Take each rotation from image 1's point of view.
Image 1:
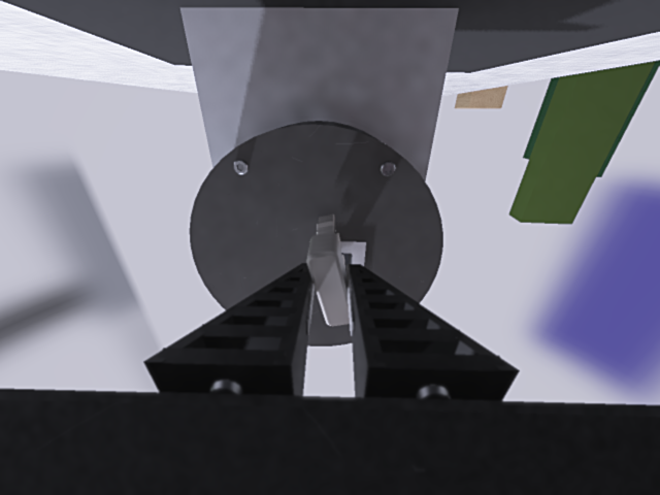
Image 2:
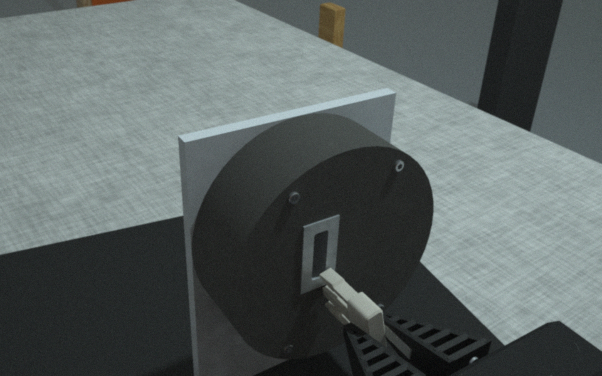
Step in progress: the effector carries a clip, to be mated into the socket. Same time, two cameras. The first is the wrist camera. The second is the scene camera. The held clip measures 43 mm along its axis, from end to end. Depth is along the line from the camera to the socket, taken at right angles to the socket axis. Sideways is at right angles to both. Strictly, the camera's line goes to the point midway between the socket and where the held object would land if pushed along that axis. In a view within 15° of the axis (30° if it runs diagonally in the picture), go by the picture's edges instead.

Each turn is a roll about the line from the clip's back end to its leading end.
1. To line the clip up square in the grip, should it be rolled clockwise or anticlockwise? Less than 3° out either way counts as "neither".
Clockwise
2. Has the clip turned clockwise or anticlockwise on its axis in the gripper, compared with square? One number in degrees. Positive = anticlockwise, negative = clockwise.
14
